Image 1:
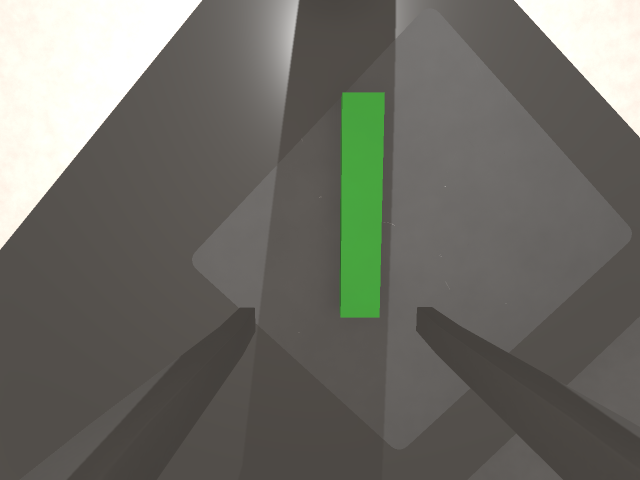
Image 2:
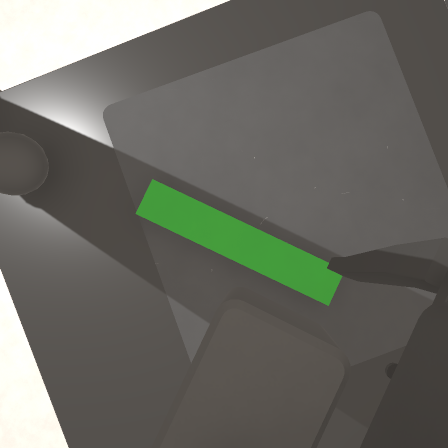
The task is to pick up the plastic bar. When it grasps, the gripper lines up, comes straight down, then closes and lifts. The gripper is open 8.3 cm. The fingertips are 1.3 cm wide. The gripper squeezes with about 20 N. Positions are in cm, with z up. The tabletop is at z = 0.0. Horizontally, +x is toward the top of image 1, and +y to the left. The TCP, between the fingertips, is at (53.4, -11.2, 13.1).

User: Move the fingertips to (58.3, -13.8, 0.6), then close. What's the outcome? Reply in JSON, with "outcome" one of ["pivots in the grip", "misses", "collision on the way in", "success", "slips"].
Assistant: {"outcome": "success"}

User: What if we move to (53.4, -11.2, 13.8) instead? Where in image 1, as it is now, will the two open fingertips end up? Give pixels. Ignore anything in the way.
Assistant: (252, 325) and (421, 324)

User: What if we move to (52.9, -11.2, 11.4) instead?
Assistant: (262, 315) and (404, 314)

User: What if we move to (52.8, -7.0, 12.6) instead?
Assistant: (178, 326) and (334, 325)

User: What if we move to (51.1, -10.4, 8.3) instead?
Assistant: (261, 323) and (378, 322)
